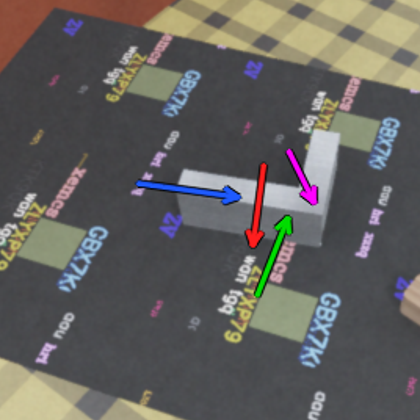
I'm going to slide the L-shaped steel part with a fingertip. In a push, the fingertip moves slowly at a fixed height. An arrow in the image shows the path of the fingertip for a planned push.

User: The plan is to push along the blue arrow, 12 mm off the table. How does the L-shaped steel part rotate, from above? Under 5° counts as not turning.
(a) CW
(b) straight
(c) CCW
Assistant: b
